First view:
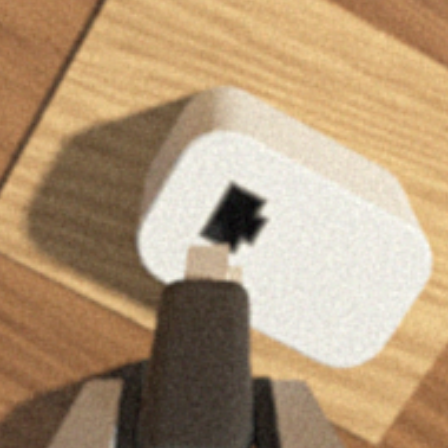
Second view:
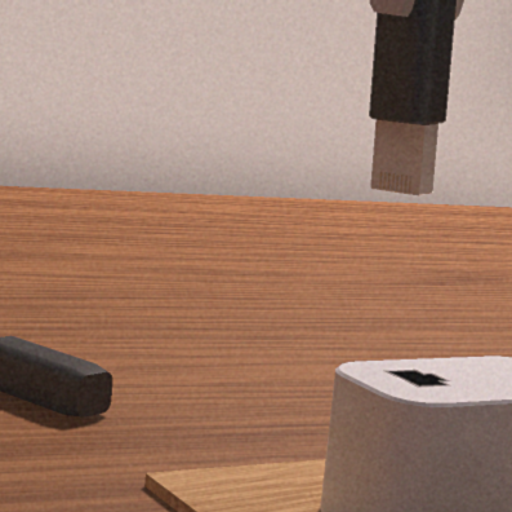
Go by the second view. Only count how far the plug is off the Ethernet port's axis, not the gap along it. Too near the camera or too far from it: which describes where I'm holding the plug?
Too near the camera.
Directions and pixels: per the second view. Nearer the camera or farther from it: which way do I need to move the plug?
Farther from it.
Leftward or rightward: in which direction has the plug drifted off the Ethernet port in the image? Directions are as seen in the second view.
Leftward
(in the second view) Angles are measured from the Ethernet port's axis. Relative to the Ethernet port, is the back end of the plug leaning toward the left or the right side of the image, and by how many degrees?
Toward the left side, 2 degrees
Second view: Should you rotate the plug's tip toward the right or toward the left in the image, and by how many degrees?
Toward the left, 2°
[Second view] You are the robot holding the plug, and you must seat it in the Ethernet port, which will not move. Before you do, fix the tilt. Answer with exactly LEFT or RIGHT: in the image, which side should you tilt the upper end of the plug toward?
RIGHT
